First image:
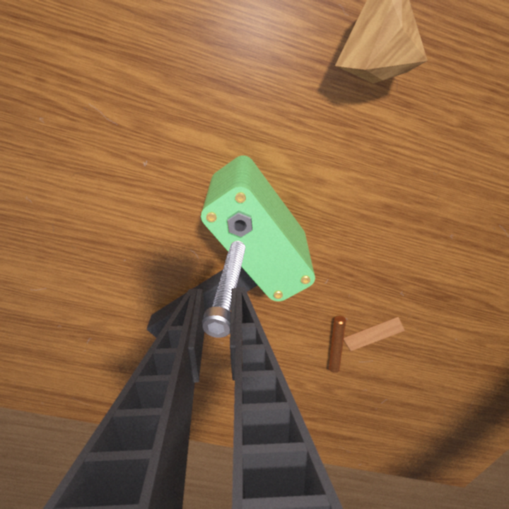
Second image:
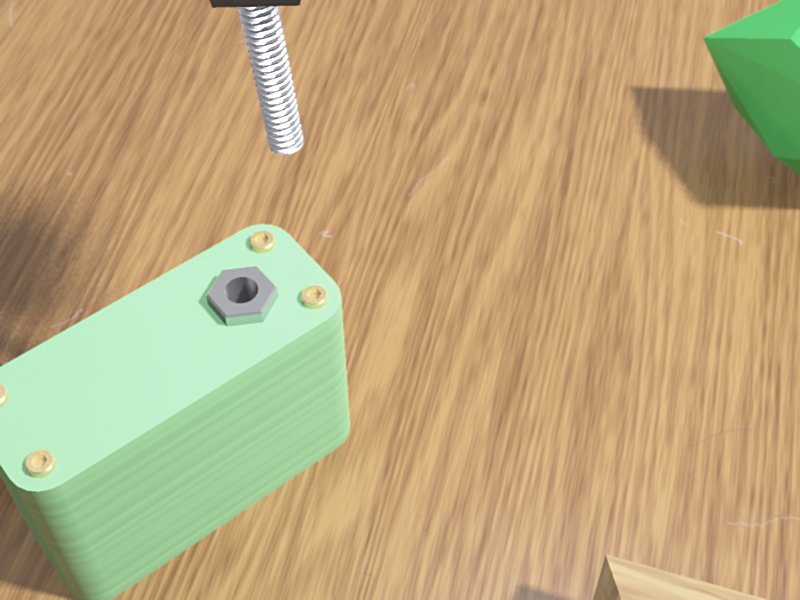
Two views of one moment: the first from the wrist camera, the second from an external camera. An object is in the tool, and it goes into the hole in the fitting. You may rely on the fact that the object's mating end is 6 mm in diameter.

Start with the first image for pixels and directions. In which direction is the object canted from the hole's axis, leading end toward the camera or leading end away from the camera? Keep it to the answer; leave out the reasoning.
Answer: Toward

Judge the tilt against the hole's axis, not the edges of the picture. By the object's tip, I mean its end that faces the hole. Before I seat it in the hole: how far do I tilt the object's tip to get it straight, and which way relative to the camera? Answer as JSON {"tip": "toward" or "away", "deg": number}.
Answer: {"tip": "away", "deg": 5}

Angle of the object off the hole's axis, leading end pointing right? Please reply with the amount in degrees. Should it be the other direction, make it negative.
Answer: 6

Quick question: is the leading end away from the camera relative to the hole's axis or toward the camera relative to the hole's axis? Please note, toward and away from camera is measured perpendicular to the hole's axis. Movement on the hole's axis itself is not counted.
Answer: Toward

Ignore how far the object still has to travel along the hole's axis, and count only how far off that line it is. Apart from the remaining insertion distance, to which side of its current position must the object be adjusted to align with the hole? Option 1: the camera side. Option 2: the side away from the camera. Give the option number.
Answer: 2
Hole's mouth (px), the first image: (240, 225)
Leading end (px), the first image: (237, 246)
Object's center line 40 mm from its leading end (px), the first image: (217, 324)
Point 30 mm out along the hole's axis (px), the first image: (237, 259)
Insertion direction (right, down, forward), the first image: [0.00, -0.53, 0.85]
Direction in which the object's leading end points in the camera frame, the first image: [0.12, -0.60, 0.79]
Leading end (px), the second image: (286, 144)
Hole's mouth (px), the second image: (241, 290)
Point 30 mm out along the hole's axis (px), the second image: (222, 182)
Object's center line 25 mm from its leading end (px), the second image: (259, 14)
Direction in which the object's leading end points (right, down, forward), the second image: [0.09, 0.69, 0.72]
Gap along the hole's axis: 39 mm
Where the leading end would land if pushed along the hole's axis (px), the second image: (302, 291)
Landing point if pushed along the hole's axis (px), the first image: (241, 203)

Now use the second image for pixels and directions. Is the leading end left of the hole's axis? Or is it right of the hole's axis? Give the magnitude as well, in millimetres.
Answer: Right, 11 mm

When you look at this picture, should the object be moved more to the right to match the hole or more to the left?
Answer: left

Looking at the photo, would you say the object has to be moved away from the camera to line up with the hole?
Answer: Yes

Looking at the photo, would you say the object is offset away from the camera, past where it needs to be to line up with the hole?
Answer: No
